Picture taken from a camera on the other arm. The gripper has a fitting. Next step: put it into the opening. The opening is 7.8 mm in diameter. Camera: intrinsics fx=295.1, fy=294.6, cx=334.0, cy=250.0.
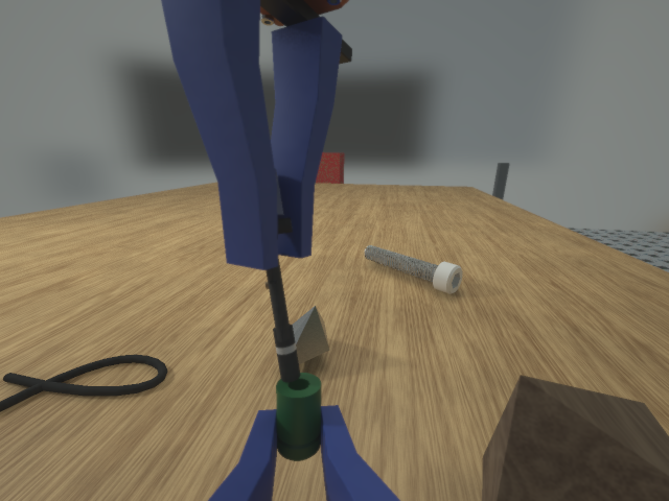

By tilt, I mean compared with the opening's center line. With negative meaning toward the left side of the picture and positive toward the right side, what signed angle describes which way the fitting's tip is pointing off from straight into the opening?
+8°
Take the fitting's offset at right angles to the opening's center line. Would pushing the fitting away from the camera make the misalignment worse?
Yes
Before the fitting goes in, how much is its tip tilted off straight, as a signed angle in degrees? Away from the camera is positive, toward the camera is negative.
-2°
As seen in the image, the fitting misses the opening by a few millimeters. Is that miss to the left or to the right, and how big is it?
To the left, 3.0 mm
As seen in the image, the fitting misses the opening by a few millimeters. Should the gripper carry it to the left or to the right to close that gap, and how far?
To the right, 3.0 mm
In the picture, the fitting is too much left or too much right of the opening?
Too much left
